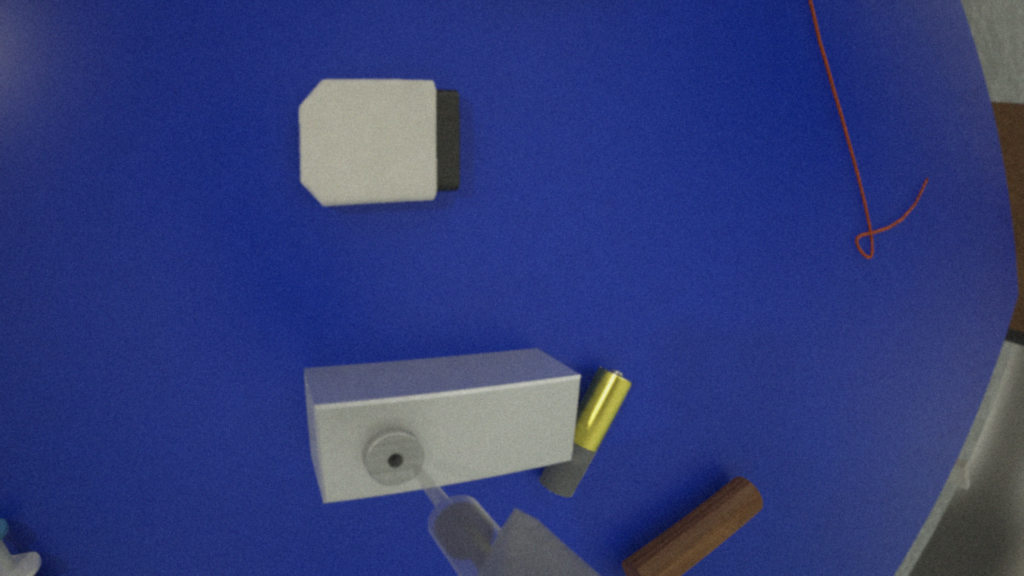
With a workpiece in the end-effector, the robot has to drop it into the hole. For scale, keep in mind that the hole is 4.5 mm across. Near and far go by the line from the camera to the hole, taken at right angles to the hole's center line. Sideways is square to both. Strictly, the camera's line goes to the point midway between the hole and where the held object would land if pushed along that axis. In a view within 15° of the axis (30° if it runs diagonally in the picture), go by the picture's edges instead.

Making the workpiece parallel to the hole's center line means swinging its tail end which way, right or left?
Left
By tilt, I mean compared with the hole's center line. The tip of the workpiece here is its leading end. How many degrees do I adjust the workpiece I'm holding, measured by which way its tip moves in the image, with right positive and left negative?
2.6°
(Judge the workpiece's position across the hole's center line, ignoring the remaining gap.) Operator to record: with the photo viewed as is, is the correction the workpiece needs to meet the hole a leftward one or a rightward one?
Leftward
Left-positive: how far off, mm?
-4.0 mm
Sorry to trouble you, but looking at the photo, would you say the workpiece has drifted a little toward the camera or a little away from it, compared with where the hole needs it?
away
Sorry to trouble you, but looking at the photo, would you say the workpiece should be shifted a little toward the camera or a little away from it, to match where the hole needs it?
toward
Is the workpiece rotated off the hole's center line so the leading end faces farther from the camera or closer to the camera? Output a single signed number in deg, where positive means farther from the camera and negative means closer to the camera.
1.5
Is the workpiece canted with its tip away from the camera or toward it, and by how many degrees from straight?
Tip away from the camera, 1.5°
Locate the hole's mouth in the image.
x=395, y=460
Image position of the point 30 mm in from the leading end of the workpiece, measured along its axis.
x=464, y=531
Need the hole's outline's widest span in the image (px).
16 px
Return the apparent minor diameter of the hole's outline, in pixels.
14 px
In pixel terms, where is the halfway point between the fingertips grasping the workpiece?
x=494, y=558
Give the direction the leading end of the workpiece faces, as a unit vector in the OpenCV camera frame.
[-0.47, -0.16, 0.87]
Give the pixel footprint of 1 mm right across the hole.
3.7
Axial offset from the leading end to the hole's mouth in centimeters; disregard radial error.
0.50 cm
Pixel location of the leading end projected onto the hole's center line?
x=400, y=469
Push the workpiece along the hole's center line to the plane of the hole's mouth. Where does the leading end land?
x=413, y=462
